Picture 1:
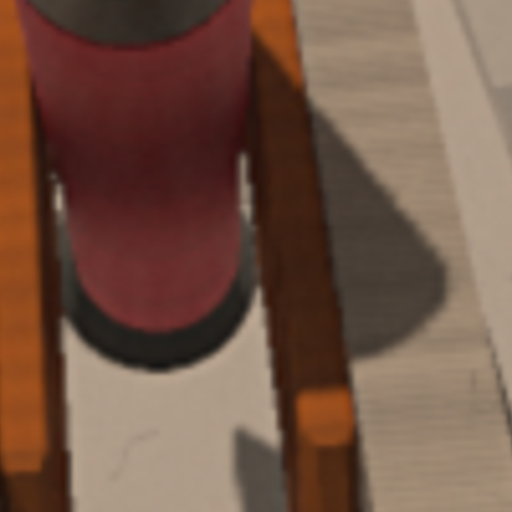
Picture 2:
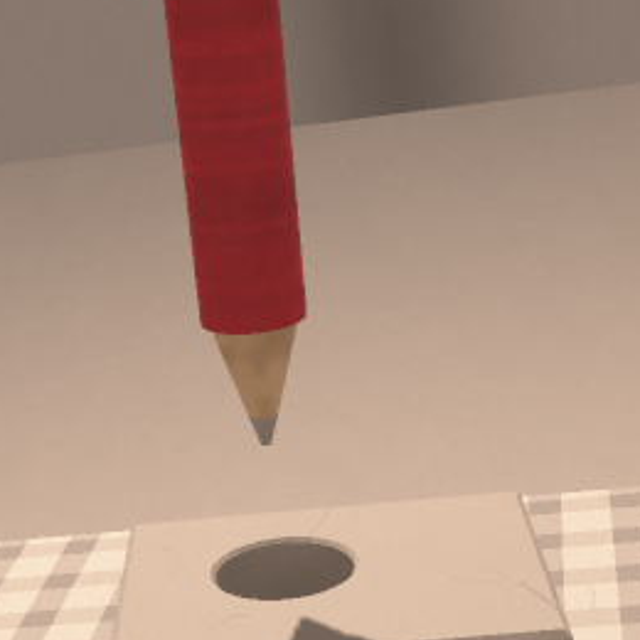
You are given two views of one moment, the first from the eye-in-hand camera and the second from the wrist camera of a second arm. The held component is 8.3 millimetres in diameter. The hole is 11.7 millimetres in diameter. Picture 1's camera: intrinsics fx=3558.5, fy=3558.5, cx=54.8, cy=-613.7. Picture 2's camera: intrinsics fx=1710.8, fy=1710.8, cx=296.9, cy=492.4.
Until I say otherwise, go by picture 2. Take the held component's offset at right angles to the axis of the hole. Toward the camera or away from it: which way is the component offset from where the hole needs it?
Toward
